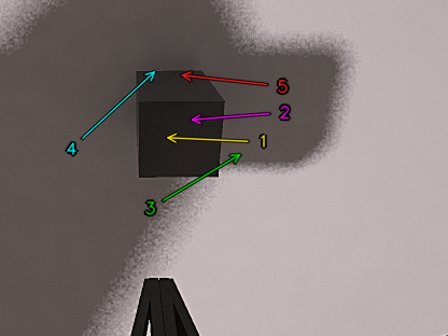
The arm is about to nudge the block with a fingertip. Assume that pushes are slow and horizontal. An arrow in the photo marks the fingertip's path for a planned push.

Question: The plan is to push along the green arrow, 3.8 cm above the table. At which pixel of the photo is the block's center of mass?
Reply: [173, 118]

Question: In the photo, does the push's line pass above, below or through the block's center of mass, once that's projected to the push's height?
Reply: Below it

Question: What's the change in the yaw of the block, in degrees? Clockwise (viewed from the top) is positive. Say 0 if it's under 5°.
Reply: -24
